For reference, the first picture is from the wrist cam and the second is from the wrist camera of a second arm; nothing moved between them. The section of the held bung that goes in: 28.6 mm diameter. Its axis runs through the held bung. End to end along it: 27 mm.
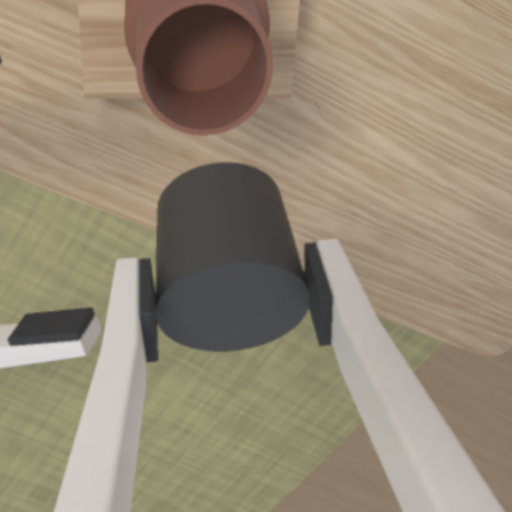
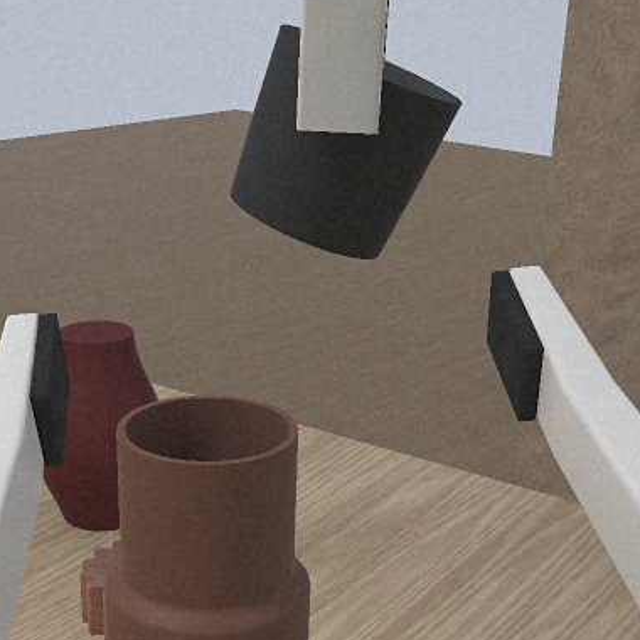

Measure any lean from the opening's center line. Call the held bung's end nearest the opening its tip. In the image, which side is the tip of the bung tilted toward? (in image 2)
Left

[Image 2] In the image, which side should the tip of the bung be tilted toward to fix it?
Right

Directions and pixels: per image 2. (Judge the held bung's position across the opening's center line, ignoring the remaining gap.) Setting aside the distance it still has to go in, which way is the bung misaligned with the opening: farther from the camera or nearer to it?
Nearer

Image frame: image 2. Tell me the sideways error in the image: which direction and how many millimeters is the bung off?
Right, 16.1 mm

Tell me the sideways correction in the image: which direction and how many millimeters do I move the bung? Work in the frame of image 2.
Left, 16.1 mm

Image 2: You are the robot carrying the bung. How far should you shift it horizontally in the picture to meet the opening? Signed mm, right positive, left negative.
-16.1 mm

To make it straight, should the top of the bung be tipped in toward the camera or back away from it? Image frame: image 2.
It should be tipped 2 degrees back away from the camera.
